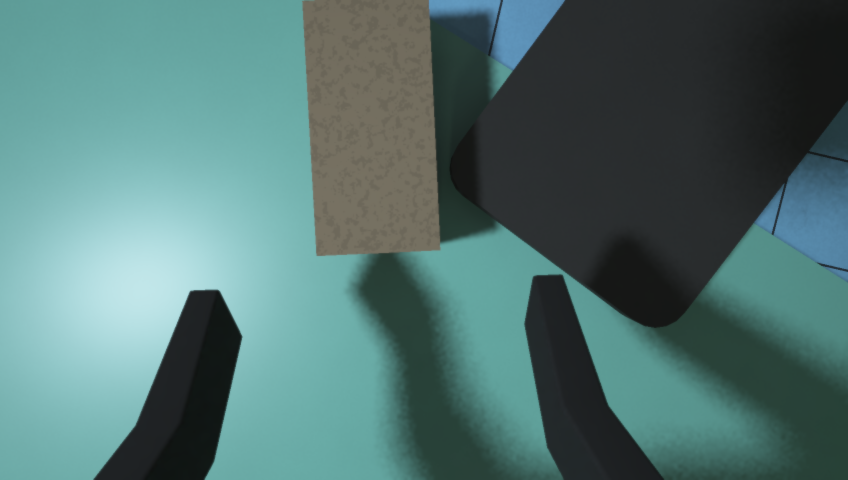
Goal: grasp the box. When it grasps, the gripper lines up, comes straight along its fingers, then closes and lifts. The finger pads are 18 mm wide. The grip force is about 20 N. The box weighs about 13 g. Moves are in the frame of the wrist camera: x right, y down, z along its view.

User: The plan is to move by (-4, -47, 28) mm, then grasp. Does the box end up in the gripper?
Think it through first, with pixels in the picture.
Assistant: Open fingertips: (253, 119) and (491, 108)
Their height above the table: 16 mm
Way in: clear.
The fingers overlap it by 25 mm from their tips.
Width at the pads: 29 mm
Once gripped, the pads press on it head-on.
Weight: about 13 g
Center of mass: (376, 135)
The pads can hold that.
Answer: Yes.

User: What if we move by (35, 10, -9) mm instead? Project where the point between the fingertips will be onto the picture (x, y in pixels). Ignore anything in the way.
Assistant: (555, 365)

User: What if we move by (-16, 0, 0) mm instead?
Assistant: (303, 308)

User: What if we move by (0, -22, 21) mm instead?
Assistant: (386, 208)

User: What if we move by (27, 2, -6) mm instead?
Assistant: (512, 321)

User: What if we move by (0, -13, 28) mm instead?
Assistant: (388, 243)
